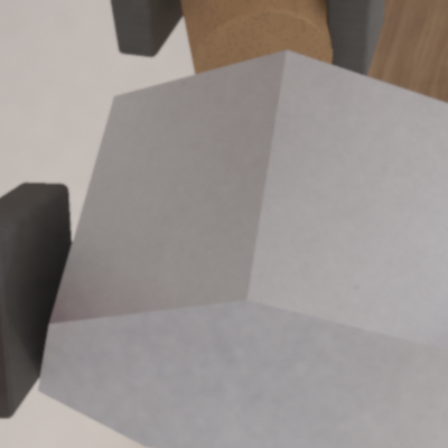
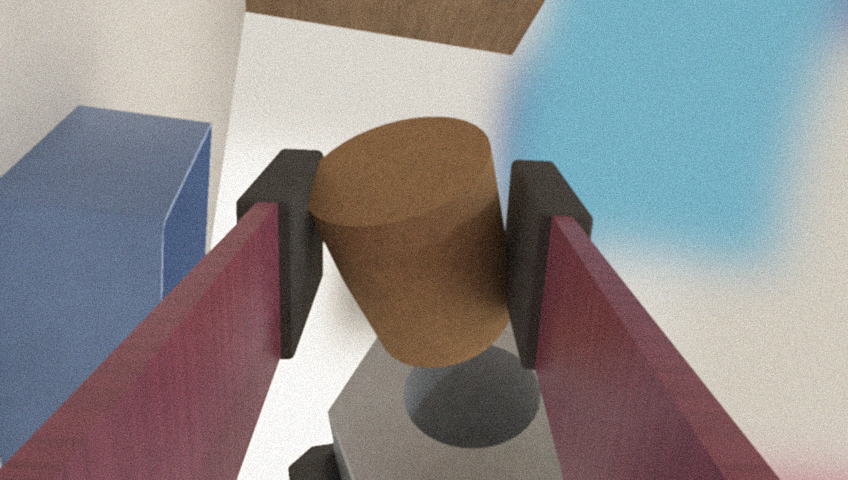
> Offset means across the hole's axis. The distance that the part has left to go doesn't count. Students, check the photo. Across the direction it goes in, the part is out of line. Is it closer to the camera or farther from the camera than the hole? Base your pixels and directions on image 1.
Closer
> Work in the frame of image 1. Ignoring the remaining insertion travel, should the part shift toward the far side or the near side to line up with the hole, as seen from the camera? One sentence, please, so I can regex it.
It should shift toward the far side.
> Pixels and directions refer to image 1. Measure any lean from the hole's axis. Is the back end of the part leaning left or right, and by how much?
Left, 11°
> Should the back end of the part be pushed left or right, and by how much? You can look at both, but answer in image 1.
Right, 11°
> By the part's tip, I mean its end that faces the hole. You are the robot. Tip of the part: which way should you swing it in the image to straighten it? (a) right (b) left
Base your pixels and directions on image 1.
b
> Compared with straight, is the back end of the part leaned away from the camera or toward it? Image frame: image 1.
Away from the camera
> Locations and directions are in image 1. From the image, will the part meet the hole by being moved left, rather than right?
No
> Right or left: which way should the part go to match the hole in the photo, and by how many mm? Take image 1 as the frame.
Right, 6.5 mm
